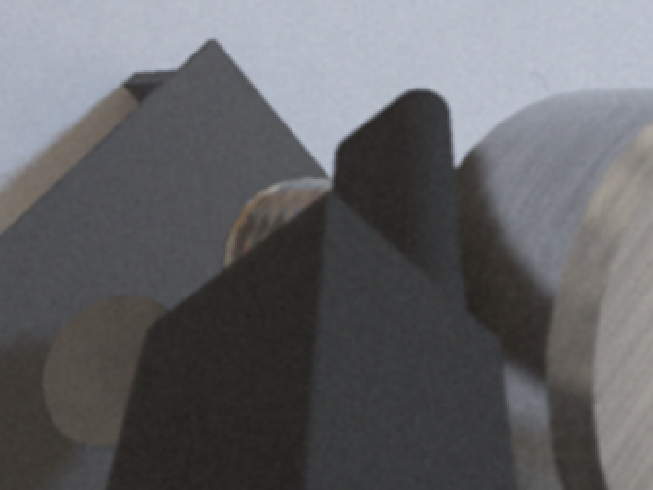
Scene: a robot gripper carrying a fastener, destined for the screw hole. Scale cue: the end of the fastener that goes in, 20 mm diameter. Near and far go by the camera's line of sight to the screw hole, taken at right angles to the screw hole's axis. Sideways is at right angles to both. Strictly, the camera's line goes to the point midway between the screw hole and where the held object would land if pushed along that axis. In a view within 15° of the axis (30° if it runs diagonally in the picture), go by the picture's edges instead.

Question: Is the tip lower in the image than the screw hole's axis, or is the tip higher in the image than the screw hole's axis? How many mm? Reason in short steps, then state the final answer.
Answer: Tip at (294, 260), screw hole at (119, 372)
Gap along the axis ≈ 28.8 mm
Pushed straight in, it lands at (205, 237)
Its miss has a component of 156.9 px toward the top of the picture
Scale that way ≈ 7.62 px/mm
Offset = 156.9 / 7.62 = 20.6 mm
Answer: Higher, 20.6 mm
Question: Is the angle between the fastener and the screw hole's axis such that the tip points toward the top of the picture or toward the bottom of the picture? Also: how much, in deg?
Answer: Down, 1°
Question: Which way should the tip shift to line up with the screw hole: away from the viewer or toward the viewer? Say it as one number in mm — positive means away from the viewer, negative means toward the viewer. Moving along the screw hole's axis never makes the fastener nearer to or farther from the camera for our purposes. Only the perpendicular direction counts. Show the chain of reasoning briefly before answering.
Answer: Tip at (294, 260), screw hole at (119, 372)
Gap along the axis ≈ 28.8 mm
Pushed straight in, it lands at (205, 237)
Its miss has a component of 24.0 px away from the viewer
Scale that way ≈ 6.8 px/mm
Offset = 24.0 / 6.8 = 3.5 mm
Answer: -3.5
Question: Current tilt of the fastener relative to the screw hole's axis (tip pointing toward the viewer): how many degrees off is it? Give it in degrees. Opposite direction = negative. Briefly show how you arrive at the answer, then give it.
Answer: Tip at (294, 260)
50 mm back along its center line: (562, 316)
If it were straight, that would be at (554, 326)
The difference has a component of 5.0 px away from the viewer
At about 9.55 px/mm, that's 5.0 / 9.55 = 0.5 mm
Its back end leans asin(0.5 / 50) = 1° that way, so its tip points toward the viewer
Answer: 1
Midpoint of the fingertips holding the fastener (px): (552, 279)
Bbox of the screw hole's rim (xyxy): [43, 294, 191, 450]
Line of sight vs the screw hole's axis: 21°
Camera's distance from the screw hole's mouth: 17.3 cm
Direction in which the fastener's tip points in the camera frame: [-0.52, 0.08, 0.85]
